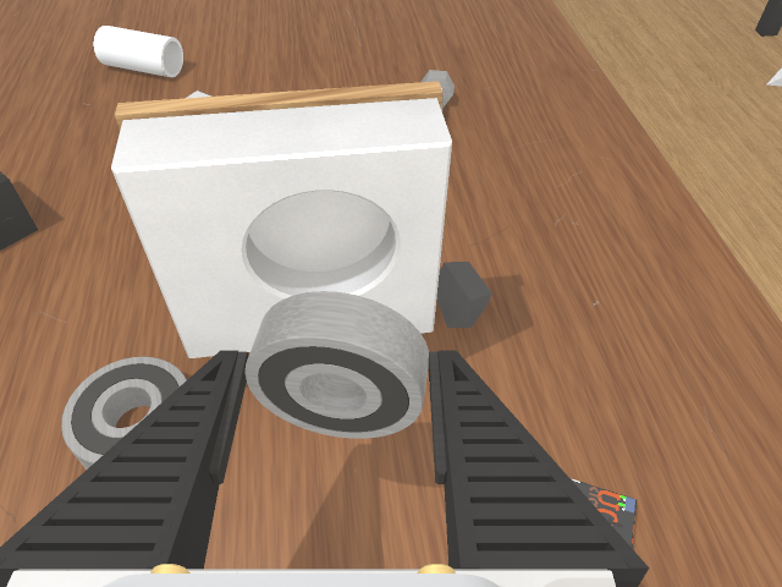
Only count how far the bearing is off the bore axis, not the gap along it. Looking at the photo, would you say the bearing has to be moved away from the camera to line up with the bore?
Yes

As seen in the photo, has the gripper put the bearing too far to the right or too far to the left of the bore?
It has put it too far to the right.

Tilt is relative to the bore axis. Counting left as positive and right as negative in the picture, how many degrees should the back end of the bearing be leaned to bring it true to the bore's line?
-17°

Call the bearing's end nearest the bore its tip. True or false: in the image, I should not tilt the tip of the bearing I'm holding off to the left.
False

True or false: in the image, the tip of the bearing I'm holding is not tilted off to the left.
True
